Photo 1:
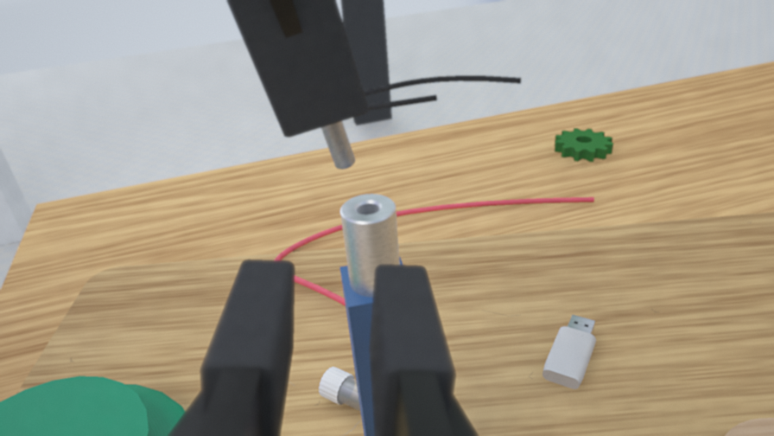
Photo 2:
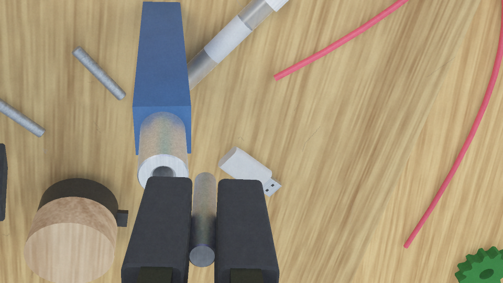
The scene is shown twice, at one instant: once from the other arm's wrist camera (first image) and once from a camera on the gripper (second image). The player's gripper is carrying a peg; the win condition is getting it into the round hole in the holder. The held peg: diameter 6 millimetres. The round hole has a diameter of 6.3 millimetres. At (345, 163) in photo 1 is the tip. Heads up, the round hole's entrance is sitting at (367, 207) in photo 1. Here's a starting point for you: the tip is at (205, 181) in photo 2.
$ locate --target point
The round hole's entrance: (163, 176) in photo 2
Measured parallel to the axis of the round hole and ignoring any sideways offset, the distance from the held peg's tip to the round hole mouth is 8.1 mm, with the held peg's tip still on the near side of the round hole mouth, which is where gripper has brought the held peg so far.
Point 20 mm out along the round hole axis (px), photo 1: (360, 140)
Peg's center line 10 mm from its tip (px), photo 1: (335, 133)
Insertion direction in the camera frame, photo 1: [0.07, 0.84, 0.54]
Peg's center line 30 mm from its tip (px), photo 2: (202, 240)
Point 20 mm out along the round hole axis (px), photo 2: (163, 221)
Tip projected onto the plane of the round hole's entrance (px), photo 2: (203, 164)
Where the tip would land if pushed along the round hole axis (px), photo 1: (348, 188)
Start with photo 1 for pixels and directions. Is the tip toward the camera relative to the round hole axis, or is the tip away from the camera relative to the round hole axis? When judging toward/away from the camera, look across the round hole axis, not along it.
Away
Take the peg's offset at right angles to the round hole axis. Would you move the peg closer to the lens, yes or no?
Yes
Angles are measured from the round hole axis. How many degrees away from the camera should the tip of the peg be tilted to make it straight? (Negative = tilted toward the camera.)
-7°
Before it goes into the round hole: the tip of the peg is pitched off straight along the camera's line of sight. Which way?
Away from the lens
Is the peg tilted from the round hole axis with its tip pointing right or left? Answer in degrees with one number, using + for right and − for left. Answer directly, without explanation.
11
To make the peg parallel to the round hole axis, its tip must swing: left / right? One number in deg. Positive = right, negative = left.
-11
